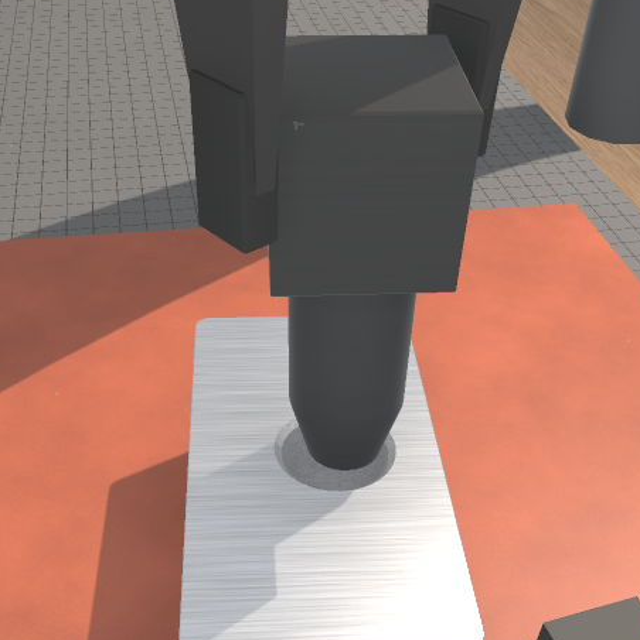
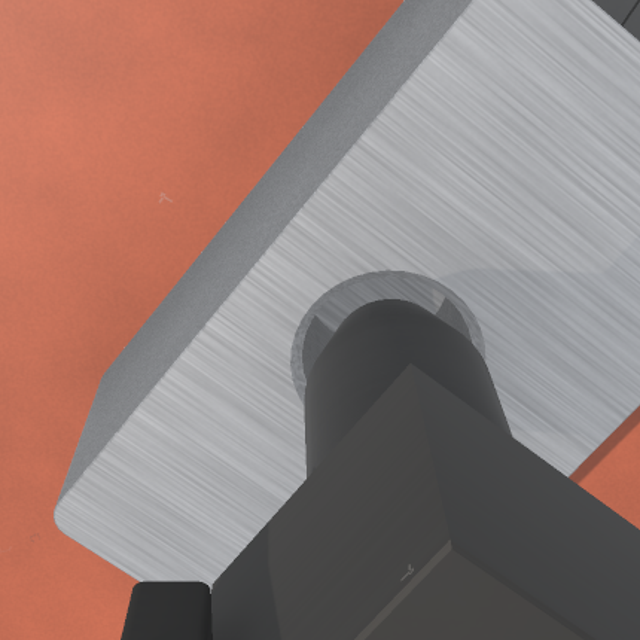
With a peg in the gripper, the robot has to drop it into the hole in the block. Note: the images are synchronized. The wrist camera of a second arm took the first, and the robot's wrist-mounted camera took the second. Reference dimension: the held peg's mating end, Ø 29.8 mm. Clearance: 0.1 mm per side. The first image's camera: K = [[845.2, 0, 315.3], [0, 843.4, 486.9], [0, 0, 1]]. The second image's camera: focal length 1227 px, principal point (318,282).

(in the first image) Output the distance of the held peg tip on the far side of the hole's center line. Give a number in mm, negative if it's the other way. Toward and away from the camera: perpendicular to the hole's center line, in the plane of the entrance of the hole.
-2.1
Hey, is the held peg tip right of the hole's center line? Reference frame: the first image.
Yes
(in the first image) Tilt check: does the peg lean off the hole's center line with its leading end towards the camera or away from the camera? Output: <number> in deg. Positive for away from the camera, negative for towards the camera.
+0.8
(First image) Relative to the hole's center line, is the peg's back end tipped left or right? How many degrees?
0.8° left
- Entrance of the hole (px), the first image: (335,447)
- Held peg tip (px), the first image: (343,444)
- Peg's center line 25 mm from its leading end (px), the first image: (347,372)
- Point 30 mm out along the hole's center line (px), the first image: (340,361)
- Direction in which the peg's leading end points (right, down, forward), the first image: [-0.02, 0.69, 0.73]
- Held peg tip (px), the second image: (389,353)
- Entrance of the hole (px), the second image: (388,361)
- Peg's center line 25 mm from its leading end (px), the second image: (402,422)
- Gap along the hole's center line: 3.4 mm
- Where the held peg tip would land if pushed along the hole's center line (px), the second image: (388,345)
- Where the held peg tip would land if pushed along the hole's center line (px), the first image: (342,453)
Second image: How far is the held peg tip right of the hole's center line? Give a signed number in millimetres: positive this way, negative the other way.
+0.4
